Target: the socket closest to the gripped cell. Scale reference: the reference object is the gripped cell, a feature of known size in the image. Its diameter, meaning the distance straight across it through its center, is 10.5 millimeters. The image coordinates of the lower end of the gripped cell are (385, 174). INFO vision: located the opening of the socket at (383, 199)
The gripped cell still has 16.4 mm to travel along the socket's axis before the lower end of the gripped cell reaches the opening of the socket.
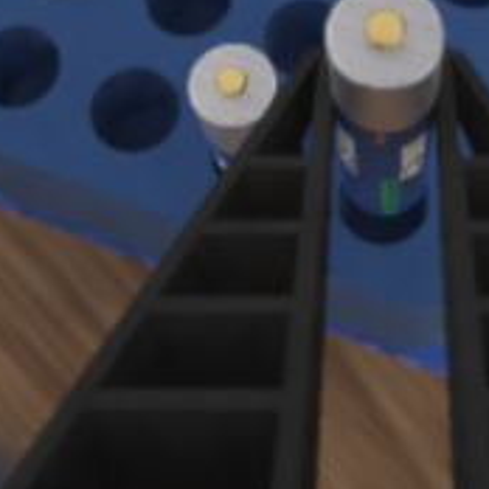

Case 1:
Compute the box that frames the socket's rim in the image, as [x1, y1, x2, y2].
[336, 155, 429, 245]
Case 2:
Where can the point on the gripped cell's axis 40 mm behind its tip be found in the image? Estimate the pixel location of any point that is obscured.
(385, 50)
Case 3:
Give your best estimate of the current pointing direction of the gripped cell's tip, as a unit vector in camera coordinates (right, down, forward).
[0.00, 0.33, 0.94]
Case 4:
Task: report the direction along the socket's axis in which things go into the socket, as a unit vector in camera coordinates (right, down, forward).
[0.00, 0.33, 0.94]
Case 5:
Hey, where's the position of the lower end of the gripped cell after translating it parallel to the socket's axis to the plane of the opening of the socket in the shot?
(385, 208)
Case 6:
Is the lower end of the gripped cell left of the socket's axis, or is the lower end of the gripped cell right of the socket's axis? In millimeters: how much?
0 mm
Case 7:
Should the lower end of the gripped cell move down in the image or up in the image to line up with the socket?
Up
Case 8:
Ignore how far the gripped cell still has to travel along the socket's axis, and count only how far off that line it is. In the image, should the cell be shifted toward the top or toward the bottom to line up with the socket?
Toward the top
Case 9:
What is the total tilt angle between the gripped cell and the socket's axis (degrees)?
0°
